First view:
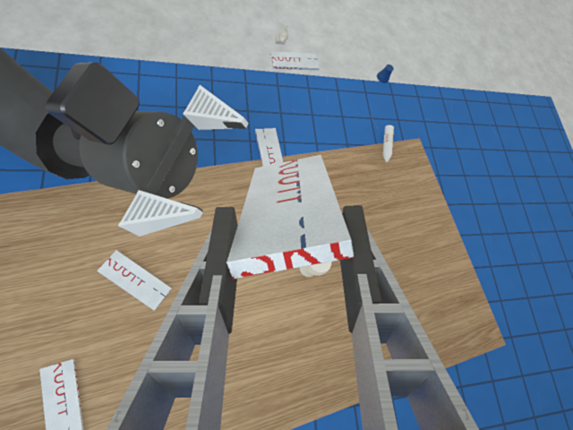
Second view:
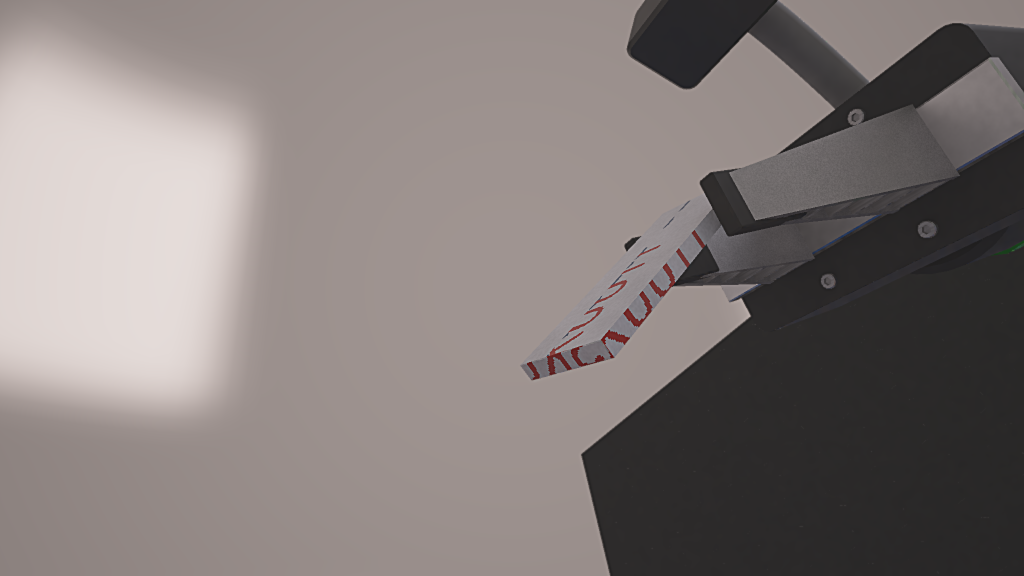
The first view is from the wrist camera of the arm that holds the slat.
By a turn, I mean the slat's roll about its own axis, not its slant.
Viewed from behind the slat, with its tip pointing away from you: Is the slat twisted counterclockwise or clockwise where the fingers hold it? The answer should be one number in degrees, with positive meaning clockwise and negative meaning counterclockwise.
-11
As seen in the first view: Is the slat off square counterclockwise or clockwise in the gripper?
counterclockwise
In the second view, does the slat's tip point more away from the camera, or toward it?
toward
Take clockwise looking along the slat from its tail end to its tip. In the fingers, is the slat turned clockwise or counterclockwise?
counterclockwise
